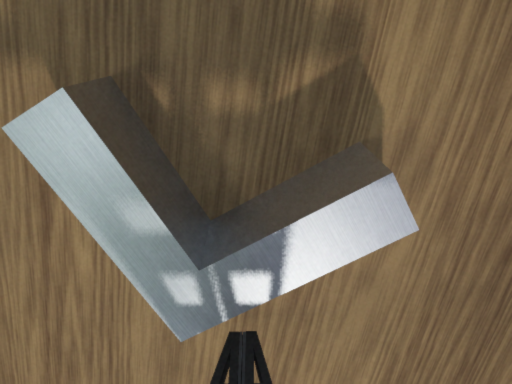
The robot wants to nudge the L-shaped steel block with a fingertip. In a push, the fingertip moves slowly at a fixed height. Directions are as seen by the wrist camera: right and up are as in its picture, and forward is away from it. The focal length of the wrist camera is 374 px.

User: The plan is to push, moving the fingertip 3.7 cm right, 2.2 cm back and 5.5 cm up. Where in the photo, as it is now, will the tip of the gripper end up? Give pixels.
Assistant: (349, 198)

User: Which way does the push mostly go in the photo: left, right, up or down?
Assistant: up

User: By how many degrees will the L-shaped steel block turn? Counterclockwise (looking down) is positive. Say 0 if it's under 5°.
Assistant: 16

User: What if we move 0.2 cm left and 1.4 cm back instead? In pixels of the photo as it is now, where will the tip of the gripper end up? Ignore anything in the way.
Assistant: (235, 351)
